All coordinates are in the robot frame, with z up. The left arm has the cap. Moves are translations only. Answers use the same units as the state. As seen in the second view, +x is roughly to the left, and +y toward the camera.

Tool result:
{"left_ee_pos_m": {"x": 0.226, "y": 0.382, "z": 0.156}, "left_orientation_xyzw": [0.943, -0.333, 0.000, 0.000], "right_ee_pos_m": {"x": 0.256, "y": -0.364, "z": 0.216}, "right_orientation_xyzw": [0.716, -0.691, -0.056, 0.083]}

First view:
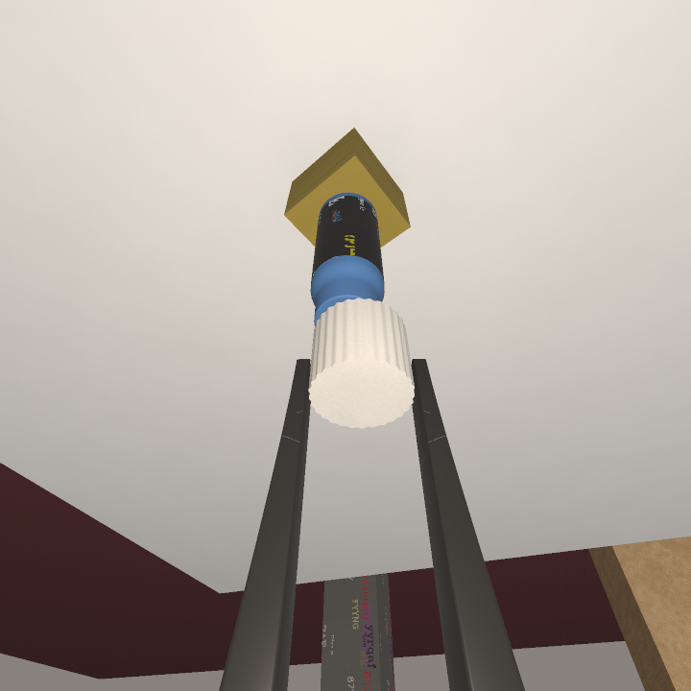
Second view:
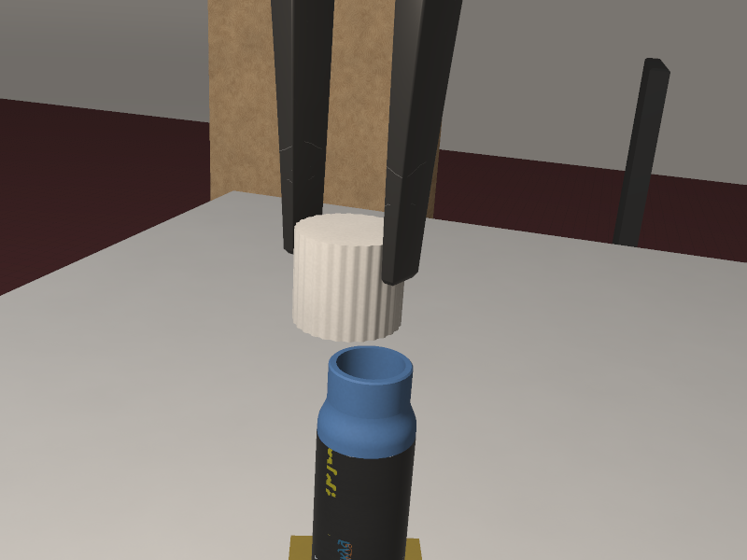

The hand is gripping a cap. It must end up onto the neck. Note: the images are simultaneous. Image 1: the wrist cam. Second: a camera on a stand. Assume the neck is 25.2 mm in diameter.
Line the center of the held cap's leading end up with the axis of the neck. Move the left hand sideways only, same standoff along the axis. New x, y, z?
{"x": 0.218, "y": 0.379, "z": 0.156}
